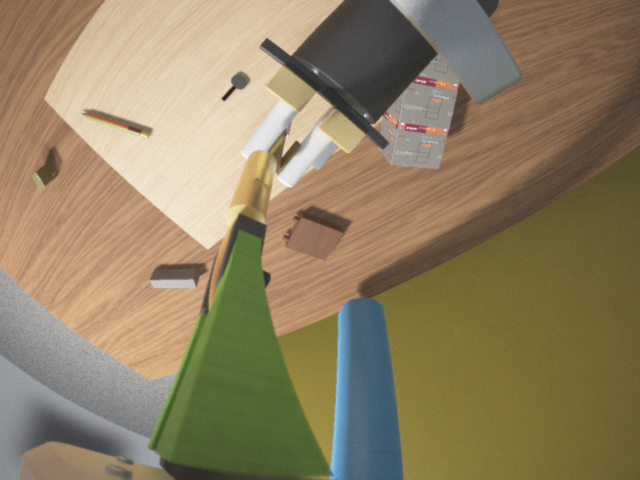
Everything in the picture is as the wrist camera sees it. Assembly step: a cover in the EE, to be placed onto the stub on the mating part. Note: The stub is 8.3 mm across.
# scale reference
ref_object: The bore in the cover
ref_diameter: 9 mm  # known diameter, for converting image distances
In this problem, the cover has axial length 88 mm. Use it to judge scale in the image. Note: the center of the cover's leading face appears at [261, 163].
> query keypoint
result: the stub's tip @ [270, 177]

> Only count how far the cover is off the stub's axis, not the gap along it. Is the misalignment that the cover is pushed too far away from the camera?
No
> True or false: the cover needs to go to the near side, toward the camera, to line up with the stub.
False
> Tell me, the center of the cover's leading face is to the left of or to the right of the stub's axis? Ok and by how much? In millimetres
left, 6.1 mm
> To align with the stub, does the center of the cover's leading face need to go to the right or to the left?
right
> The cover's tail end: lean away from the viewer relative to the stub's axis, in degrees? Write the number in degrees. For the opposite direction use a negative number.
-1.9
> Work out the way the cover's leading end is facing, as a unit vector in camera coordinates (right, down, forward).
[-0.02, -0.68, 0.73]
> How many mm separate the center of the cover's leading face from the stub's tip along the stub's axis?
2.4 mm
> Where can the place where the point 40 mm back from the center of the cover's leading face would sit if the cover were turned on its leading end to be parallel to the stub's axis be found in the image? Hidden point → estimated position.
[247, 214]
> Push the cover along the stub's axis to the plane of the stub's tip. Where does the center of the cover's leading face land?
[262, 160]
